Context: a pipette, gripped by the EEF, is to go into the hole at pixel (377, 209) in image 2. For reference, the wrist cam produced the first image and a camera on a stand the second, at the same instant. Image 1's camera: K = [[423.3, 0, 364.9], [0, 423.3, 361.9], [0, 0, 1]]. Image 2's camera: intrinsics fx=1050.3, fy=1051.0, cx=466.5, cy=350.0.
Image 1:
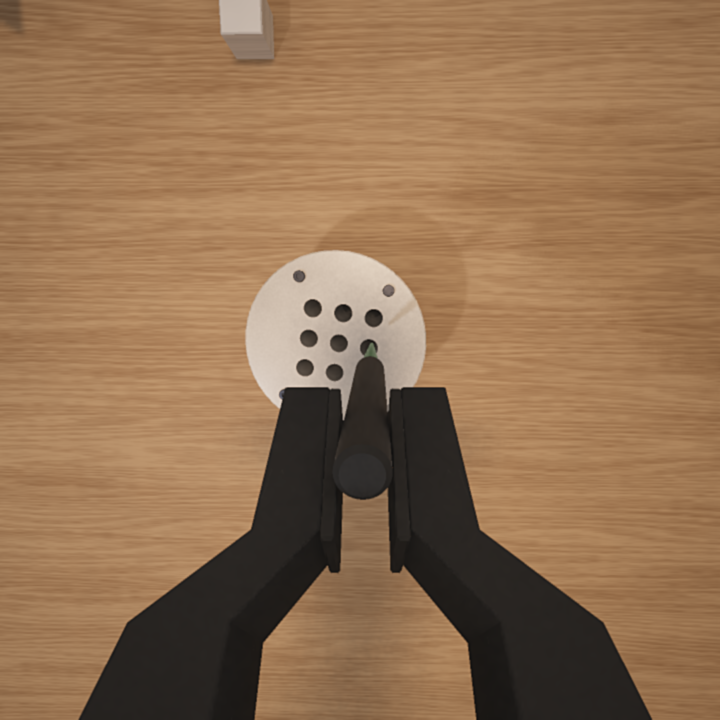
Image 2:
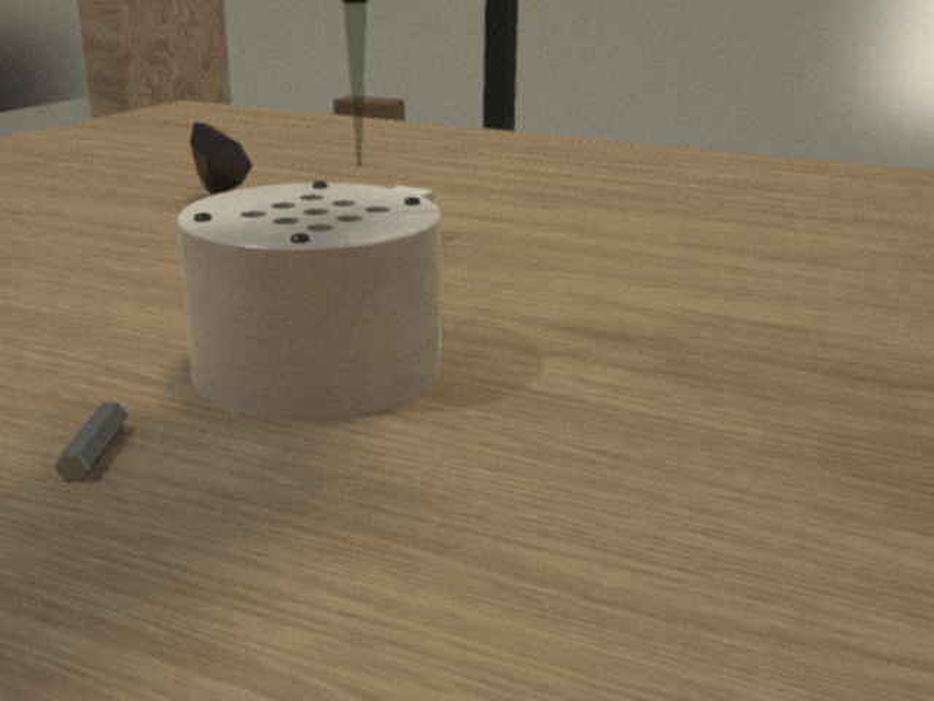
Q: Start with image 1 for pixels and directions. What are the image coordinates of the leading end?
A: [371, 344]
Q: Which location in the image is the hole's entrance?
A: [373, 318]
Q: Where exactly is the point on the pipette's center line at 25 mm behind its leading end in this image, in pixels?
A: [370, 355]
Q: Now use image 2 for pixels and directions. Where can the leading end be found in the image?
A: [359, 165]
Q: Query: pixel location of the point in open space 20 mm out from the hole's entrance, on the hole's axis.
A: [375, 148]
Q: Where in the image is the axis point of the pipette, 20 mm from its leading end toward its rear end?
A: [357, 101]
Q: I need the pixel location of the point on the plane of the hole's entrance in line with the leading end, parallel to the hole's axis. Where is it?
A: [360, 215]
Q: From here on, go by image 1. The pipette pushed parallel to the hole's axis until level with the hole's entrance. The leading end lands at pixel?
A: [372, 338]
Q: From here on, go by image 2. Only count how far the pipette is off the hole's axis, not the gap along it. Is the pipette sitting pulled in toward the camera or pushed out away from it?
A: Pulled in toward the camera, 8.0 mm.
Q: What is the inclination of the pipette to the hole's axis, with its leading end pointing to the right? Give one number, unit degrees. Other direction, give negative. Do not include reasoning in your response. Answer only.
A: 0.0
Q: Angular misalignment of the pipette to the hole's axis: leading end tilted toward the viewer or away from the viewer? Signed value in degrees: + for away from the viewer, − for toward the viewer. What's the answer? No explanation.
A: 0.0
